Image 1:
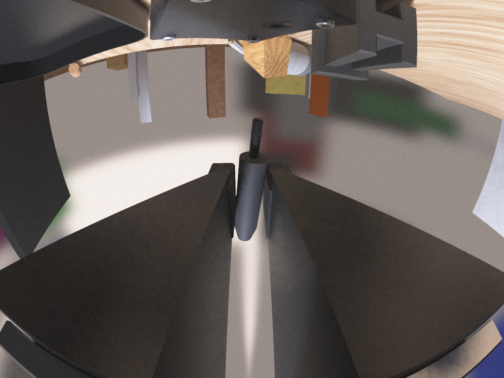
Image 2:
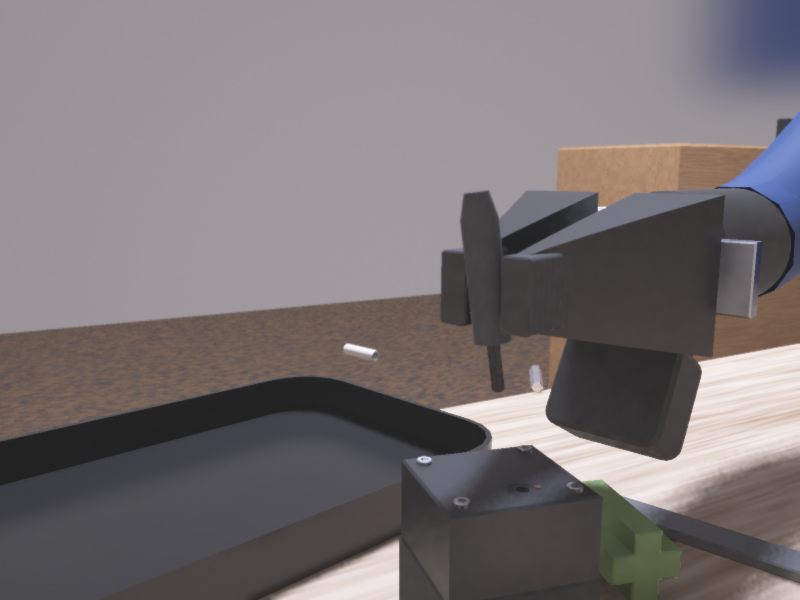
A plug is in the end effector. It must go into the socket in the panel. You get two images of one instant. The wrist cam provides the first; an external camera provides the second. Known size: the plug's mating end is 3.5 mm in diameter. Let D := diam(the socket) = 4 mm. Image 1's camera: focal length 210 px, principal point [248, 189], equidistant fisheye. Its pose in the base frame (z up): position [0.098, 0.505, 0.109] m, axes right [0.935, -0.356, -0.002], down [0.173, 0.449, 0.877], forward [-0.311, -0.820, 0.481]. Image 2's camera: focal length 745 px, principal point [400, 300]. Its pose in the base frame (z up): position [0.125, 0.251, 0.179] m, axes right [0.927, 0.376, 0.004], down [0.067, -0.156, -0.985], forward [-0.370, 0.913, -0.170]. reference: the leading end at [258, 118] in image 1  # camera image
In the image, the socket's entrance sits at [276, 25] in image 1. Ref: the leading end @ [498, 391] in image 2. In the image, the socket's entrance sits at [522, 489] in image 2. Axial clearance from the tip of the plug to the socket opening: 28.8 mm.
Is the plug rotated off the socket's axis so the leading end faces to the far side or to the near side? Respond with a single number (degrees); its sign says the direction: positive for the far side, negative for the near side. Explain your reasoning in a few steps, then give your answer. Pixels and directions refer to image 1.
If it were straight, the plug would be seen about 99° from end-on
It's seen about 105° from end-on
Its rear end leans 105 - 99 = 6° to the far side, so its leading end points to the near side
Answer: -6

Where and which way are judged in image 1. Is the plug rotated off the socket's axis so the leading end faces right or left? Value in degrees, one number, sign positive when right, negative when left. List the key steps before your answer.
Leading end at [258, 118]
50 mm back along its center line: [245, 230]
If it were straight, that would be at [255, 238]
The difference has a component of 11.2 px left
At about 2.28 px/mm, that's 11.2 / 2.28 = 4.9 mm
Its rear end leans asin(4.9 / 50) = 6° that way, so its leading end points right
Answer: 6

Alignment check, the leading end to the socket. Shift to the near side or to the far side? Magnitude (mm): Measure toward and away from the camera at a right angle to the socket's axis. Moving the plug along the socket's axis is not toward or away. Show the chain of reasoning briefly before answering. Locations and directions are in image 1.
Image 1: leading end at [258, 118], socket at [276, 25]
Image 2: leading end at [498, 391], socket at [522, 489]
Let g be the gap along the axis, d the offset away from image 1's camera, and s the offset to the right in image 1
s ≈ -5.2 mm
In image 1 it looks 29.2 mm out along the axis: 0.96 g + 0.27 d + 0.01 s = 29.2
In image 2 it looks 25.4 mm out along the axis: 0.92 g - 0.35 d - 0.19 s = 25.4
Solving: g = 28.8 mm, d = 5.9 mm
Answer: Near side, 5.9 mm

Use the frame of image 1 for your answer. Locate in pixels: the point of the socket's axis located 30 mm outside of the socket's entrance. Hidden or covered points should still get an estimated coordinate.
[274, 126]

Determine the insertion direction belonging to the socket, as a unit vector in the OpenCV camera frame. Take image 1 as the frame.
[0.00, -0.88, -0.48]

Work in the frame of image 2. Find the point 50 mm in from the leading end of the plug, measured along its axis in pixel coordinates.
[477, 206]

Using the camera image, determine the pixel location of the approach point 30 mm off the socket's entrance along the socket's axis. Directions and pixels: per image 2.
[526, 385]

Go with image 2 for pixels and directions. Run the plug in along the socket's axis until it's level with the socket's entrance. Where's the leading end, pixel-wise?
[495, 491]

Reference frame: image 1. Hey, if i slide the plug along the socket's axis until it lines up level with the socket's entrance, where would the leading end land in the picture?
[258, 30]

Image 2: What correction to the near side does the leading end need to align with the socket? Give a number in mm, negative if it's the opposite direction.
-2.5

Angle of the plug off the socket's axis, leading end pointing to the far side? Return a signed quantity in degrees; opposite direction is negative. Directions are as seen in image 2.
2

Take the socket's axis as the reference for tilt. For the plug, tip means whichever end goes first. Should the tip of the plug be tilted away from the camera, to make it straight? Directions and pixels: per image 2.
No
